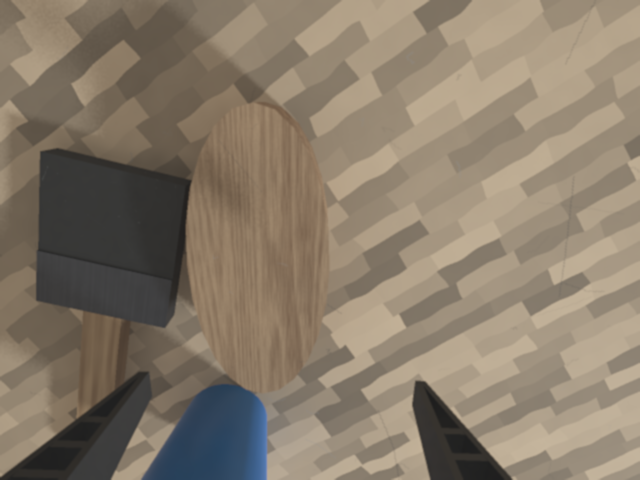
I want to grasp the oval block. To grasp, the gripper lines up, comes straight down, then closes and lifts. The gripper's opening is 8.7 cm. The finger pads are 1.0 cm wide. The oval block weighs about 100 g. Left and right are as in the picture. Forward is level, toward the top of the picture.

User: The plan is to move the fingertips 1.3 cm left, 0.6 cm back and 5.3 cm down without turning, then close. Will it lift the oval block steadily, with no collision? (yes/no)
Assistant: yes

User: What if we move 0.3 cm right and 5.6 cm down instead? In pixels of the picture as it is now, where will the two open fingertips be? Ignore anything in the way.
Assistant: [205, 303] and [393, 310]

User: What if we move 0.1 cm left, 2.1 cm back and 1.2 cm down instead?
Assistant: [169, 410] and [400, 418]

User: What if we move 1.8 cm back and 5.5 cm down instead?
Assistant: [202, 338] and [386, 344]

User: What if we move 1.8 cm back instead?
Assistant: [158, 427] and [409, 435]

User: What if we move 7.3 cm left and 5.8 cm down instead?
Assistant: [45, 301] and [231, 307]

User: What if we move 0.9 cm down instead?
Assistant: [160, 367] and [408, 375]

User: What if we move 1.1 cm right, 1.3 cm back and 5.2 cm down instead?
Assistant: [223, 333] and [411, 339]
